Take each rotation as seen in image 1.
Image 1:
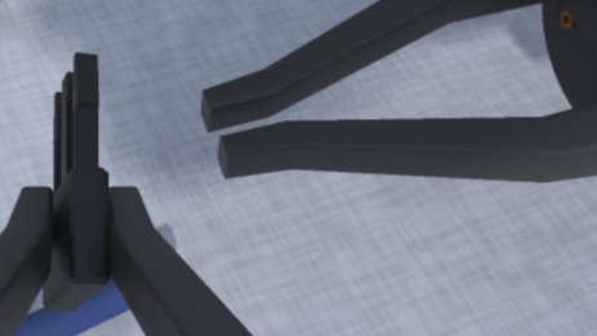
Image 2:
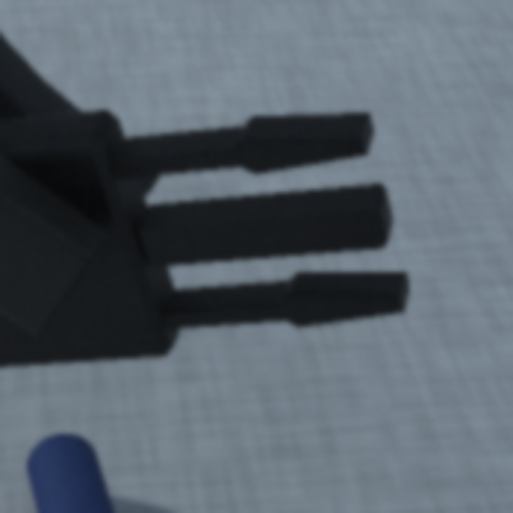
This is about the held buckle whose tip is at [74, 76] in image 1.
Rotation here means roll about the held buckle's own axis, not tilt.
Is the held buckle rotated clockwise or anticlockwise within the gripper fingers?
Clockwise
